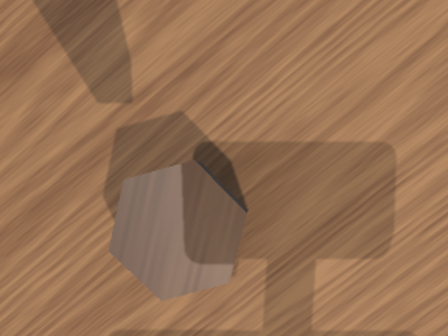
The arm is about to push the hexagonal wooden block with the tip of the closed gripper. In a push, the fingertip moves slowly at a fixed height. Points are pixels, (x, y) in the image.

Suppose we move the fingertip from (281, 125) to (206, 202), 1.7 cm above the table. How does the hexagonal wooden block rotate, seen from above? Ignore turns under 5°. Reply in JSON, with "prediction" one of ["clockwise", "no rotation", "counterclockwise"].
{"prediction": "no rotation"}
